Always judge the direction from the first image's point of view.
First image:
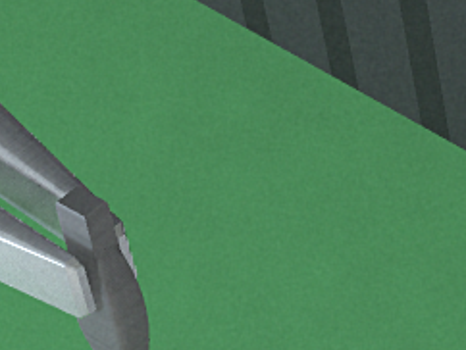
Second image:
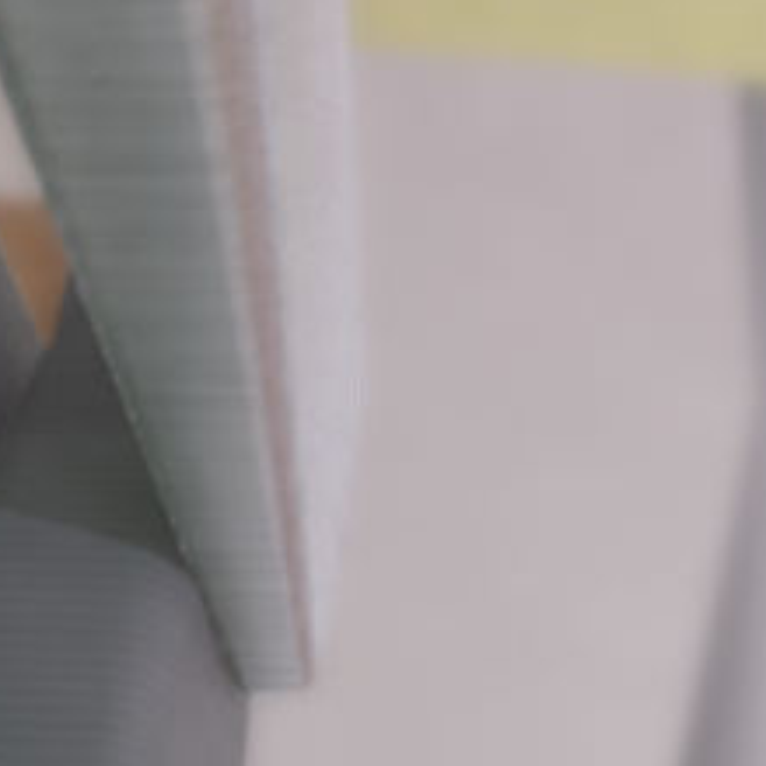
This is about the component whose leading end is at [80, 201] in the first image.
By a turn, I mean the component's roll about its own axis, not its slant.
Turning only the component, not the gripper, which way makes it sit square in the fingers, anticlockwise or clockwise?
Clockwise
